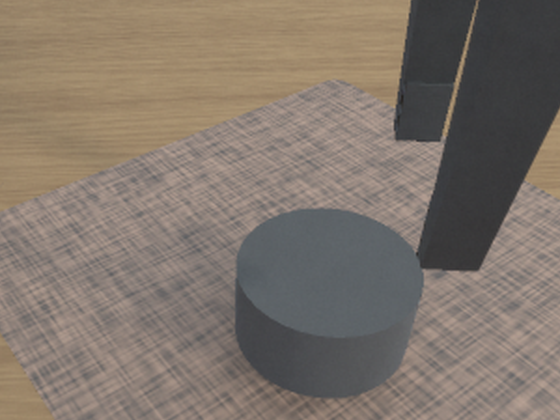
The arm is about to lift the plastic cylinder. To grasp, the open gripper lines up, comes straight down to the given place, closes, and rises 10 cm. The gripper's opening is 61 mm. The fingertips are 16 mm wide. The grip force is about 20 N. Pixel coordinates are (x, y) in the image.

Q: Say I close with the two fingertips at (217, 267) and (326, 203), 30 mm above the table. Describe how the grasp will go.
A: It slips out as the fingers close.
